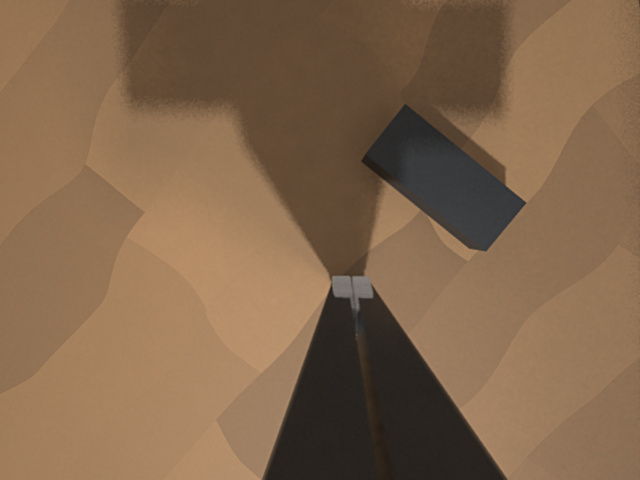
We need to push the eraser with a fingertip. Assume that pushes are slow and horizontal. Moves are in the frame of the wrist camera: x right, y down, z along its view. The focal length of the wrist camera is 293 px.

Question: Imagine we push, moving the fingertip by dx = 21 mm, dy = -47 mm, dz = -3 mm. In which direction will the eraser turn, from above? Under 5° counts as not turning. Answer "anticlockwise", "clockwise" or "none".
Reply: clockwise

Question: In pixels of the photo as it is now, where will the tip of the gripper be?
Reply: (411, 150)

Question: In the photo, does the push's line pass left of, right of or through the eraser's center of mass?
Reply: Left of it

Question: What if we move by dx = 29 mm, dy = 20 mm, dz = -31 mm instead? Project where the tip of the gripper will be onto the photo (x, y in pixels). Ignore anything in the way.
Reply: (483, 393)
